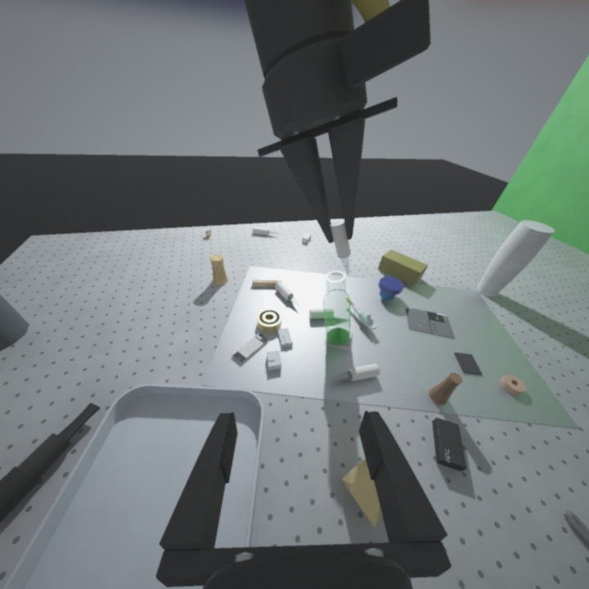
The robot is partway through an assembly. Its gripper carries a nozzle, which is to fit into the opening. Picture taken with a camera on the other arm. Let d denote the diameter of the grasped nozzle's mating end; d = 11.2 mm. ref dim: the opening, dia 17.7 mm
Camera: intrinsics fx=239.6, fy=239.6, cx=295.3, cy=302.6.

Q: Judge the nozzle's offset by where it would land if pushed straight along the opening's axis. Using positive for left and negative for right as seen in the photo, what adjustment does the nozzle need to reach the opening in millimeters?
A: +14 mm
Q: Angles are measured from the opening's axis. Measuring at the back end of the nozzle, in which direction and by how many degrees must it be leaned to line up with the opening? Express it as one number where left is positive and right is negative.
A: -10°
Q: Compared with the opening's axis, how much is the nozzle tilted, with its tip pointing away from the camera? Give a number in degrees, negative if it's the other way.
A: -2
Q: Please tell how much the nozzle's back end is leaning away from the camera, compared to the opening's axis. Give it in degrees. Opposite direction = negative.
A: 2
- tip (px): (348, 274)
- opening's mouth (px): (335, 276)
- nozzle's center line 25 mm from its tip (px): (344, 255)
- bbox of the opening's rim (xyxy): [327, 272, 343, 280]
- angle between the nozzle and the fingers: 8°
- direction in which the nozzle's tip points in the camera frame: [0.30, 0.77, 0.57]
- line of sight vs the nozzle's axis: 58°
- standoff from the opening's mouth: 1 mm
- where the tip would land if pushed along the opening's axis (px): (348, 275)
